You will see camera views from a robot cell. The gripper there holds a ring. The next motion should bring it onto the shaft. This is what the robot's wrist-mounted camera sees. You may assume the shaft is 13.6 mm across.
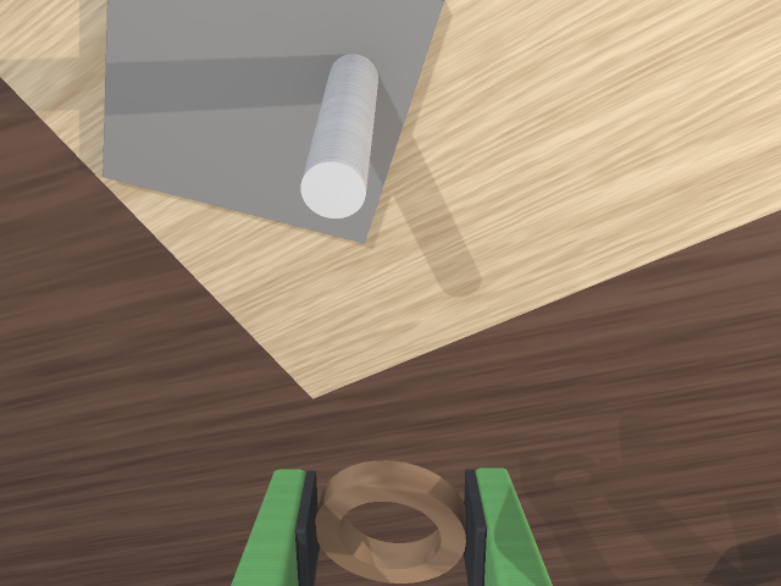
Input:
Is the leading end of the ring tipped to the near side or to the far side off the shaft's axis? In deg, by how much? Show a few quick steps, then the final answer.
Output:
Leading end at [392, 510]
10 mm back along its center line: [385, 566]
If it were straight, that would be at [390, 571]
The difference has a component of 3.5 px to the near side
At about 3.62 px/mm, that's 3.5 / 3.62 = 1.0 mm
Its tail end leans asin(1.0 / 10) = 6° that way, so its leading end points to the far side
=> Far side, 6°
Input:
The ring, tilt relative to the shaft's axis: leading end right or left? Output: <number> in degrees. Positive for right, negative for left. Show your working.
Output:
Leading end at [392, 510]
10 mm back along its center line: [385, 566]
If it were straight, that would be at [390, 571]
The difference has a component of 6.3 px left
At about 6.87 px/mm, that's 6.3 / 6.87 = 0.9 mm
Its tail end leans asin(0.9 / 10) = 5° that way, so its leading end points right
=> 5
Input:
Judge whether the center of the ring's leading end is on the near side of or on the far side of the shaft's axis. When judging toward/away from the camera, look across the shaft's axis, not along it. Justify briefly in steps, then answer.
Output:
Leading end at [392, 510], shaft at [333, 191]
Gap along the axis ≈ 61.7 mm
Pushed straight on, it lands at [400, 272]
Its miss has a component of 73.8 px to the far side
Scale that way ≈ 3.81 px/mm
Offset = 73.8 / 3.81 = 19.4 mm
=> Far side
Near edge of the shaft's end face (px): [334, 162]
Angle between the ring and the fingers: 15°
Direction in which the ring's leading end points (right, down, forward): [0.11, -0.54, 0.83]
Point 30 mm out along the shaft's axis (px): [317, 280]
